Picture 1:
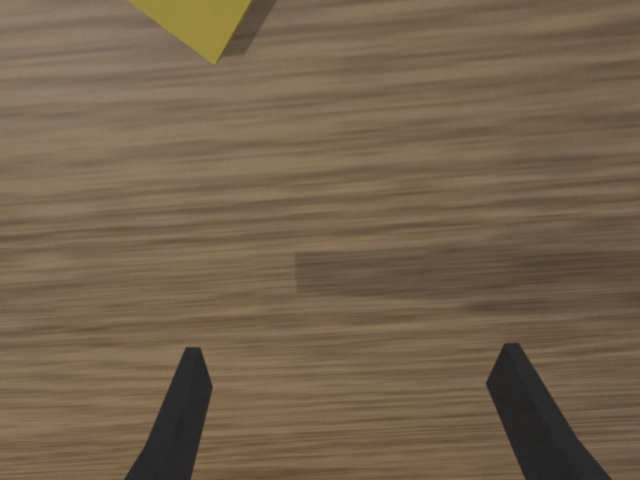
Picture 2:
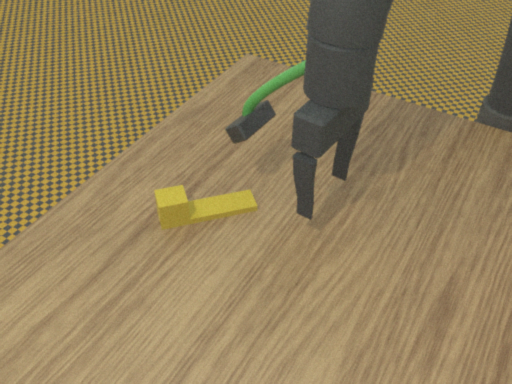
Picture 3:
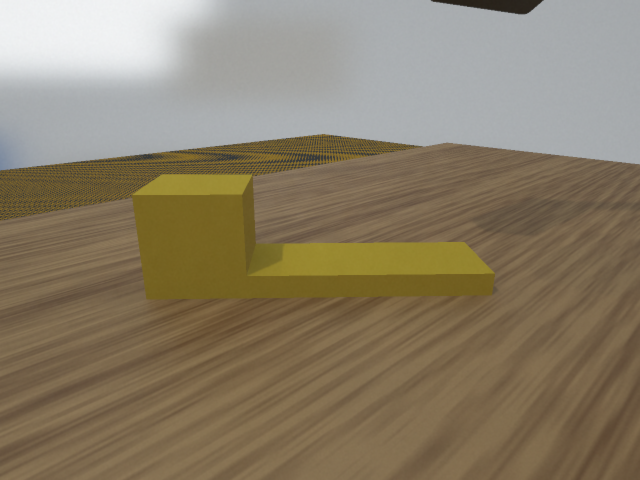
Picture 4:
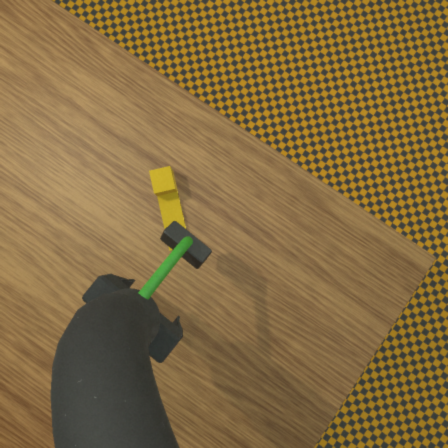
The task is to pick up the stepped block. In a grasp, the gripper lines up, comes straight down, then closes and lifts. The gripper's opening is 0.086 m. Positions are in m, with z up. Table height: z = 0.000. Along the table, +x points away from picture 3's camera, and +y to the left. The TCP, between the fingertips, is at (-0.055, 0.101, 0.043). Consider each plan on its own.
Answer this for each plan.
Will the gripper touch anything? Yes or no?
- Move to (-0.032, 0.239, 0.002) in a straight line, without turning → Yes
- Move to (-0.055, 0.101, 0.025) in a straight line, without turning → No
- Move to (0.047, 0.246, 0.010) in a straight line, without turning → Yes
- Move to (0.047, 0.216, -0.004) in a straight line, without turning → Yes
